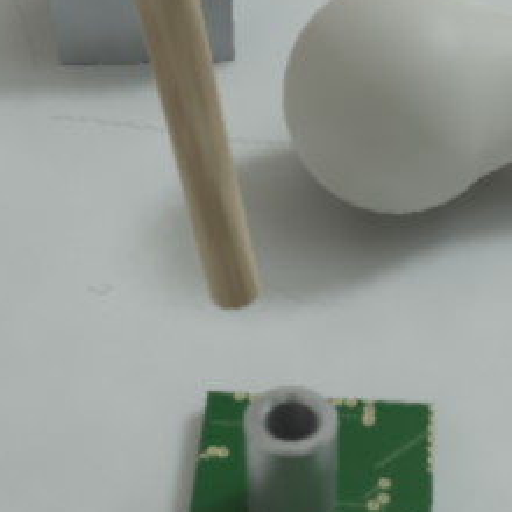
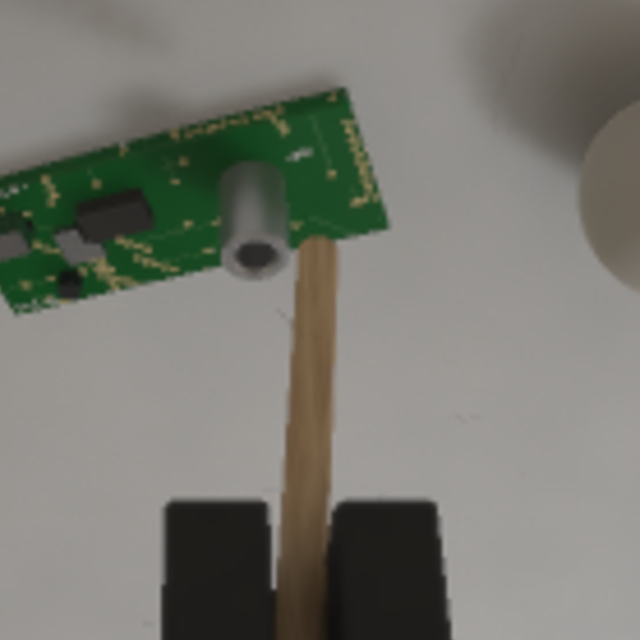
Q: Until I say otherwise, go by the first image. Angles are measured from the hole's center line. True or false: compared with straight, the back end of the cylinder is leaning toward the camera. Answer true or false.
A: true

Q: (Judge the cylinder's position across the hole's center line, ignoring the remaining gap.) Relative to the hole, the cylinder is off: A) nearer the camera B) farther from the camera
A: B

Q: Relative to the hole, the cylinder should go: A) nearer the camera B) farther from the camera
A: A

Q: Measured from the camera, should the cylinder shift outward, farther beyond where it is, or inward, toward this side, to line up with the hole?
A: Inward

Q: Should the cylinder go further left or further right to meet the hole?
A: right

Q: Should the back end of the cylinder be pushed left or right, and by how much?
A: Right, 7°
